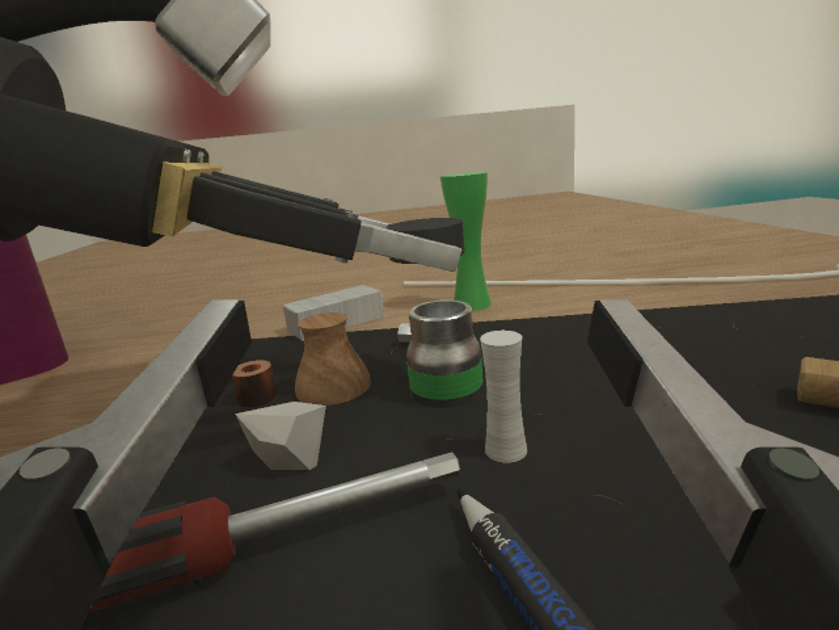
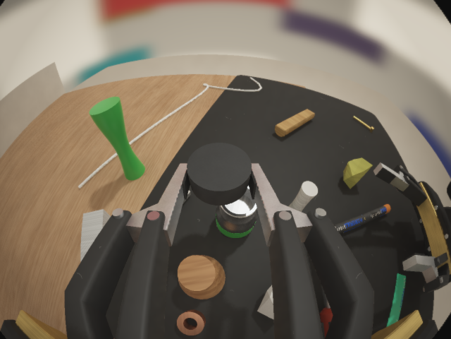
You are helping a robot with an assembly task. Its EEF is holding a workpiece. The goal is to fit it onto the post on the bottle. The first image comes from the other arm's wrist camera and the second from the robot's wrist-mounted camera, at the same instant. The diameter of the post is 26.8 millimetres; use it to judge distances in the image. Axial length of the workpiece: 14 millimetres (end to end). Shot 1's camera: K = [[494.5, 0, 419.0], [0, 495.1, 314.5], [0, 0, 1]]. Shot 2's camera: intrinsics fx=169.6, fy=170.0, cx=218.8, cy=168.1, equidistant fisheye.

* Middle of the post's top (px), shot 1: (439, 309)
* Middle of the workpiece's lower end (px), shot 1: (426, 255)
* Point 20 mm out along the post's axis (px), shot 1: (436, 262)
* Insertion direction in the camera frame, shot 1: [0.09, 0.94, 0.32]
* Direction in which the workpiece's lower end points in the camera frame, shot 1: [0.09, 0.94, 0.32]
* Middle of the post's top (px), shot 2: (239, 199)
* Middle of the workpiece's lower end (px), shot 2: (219, 180)
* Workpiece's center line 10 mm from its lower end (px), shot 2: (219, 168)
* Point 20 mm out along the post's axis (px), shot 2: (242, 181)
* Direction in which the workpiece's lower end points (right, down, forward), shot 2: [0.00, 0.66, 0.75]
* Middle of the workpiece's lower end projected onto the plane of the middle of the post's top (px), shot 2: (219, 199)
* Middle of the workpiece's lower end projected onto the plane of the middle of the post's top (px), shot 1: (431, 300)
